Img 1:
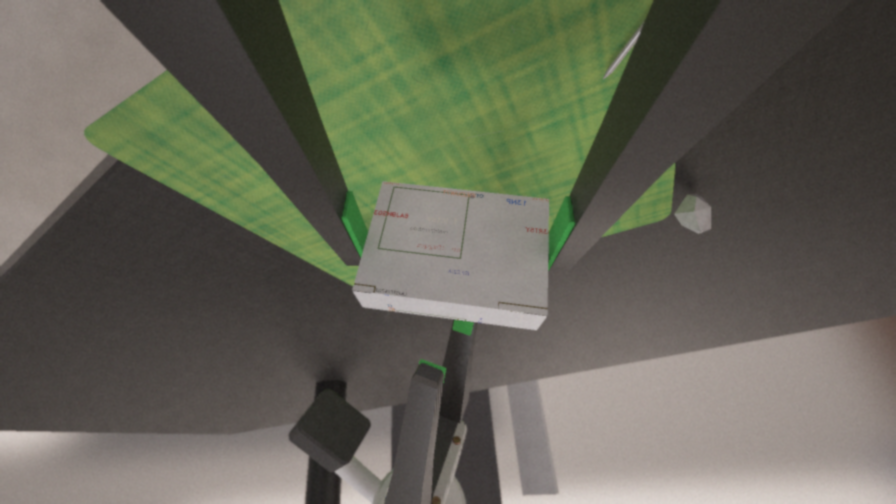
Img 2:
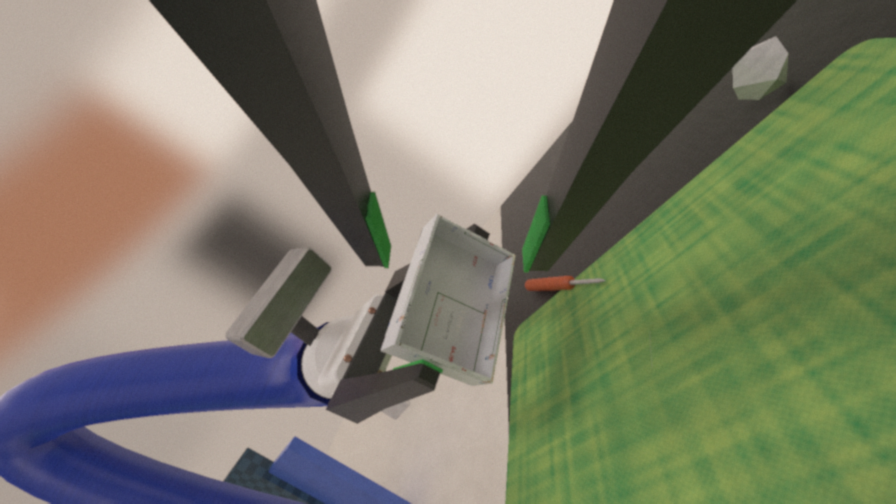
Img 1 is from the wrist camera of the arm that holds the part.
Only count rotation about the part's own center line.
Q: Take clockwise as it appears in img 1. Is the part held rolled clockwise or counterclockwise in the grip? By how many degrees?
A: Clockwise, 6 degrees

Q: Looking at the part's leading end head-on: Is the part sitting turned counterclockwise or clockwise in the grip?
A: Counterclockwise

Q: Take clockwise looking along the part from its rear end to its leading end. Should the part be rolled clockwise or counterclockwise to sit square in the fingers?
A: Counterclockwise

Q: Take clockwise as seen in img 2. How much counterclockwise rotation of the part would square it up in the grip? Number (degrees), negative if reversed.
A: -6
